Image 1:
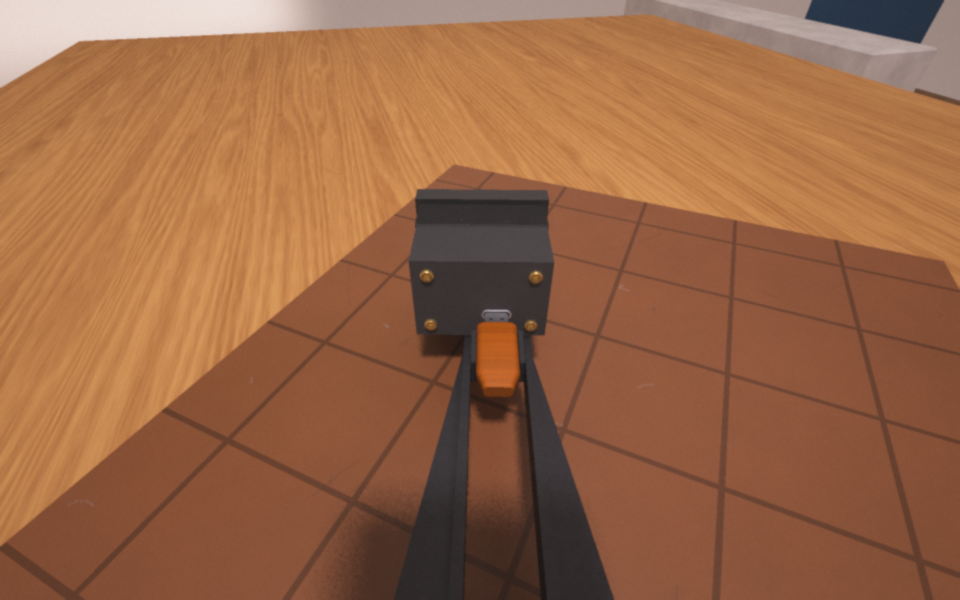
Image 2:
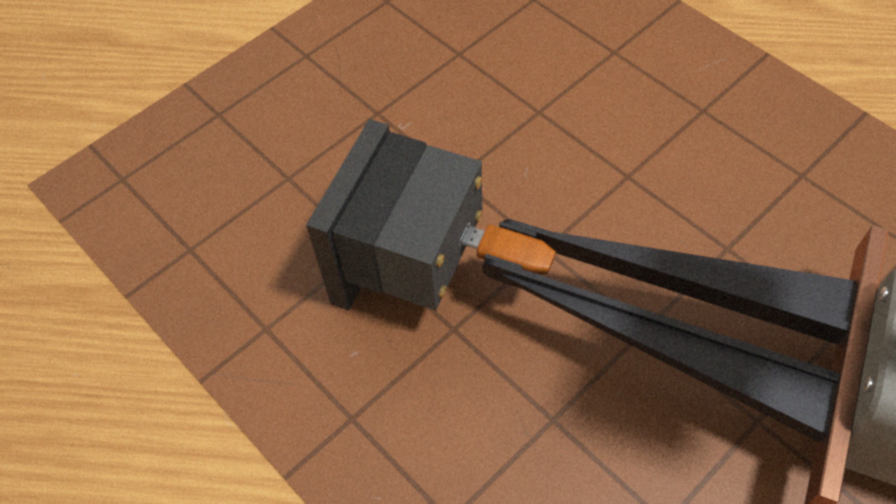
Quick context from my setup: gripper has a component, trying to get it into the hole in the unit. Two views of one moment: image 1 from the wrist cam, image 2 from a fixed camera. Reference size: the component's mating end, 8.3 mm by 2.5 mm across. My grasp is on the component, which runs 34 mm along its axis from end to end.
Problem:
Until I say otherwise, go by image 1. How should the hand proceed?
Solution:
It's lined up and straight, so push it straight in.
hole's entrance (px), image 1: (496, 314)
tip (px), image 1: (496, 315)
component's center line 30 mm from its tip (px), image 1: (498, 382)
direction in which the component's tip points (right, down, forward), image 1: [0.01, -0.64, 0.77]
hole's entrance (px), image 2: (464, 234)
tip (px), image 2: (465, 234)
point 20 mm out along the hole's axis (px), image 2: (515, 250)
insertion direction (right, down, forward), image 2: [-0.92, -0.31, 0.23]
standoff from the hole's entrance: 0.2 mm
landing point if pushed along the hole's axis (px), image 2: (464, 234)
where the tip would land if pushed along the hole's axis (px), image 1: (496, 314)
